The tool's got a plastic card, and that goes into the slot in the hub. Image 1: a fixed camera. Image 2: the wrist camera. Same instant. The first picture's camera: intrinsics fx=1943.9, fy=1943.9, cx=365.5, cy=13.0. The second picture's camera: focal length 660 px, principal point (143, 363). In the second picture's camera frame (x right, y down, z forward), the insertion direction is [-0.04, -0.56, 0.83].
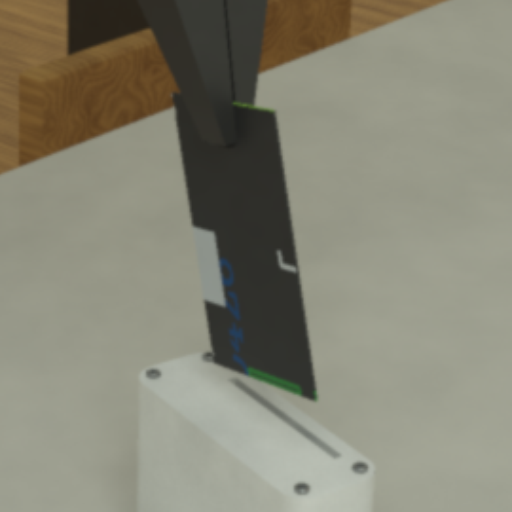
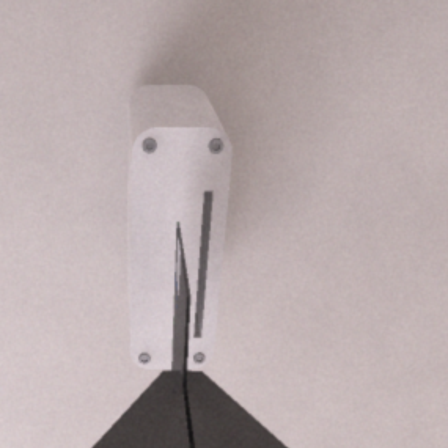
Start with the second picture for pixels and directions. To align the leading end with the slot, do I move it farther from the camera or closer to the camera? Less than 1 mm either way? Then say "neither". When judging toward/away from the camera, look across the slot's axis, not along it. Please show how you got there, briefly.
The second picture: leading end at (175, 303), slot at (202, 269)
The first picture: leading end at (264, 381), slot at (283, 416)
Let g be the gap along the axis, d the offset away from the second picture's camera, and s the offset to the right in the second picture
s ≈ -11.5 mm
In the second picture it looks 8.6 mm out along the axis: 0.46 g + 0.89 d + 0.05 s = 8.6
In the first picture it looks 9.8 mm out along the axis: 0.87 g - 0.32 d + 0.38 s = 9.8
Solving: g = 16.9 mm, d = 1.6 mm
So: Closer
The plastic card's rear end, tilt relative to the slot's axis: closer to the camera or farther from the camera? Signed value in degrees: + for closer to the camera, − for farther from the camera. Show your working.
Leading end at (175, 303)
50 mm back along its center line: (178, 358)
If it were straight, that would be at (189, 394)
The difference has a component of 34.5 px closer to the camera
At about 3.06 px/mm, that's 34.5 / 3.06 = 11.3 mm
Its rear end leans asin(11.3 / 50) = 13° that way, so its leading end points farther from the camera
So: 13
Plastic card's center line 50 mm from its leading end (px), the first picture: (239, 220)
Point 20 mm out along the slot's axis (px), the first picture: (285, 357)
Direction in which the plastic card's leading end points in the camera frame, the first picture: [0.13, 0.98, 0.17]
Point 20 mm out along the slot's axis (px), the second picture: (209, 296)
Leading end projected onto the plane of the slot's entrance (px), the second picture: (171, 280)
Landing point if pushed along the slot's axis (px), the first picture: (262, 432)
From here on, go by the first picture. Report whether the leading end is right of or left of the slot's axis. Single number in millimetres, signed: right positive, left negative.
-6.2
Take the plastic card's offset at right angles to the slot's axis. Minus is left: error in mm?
-6.2 mm
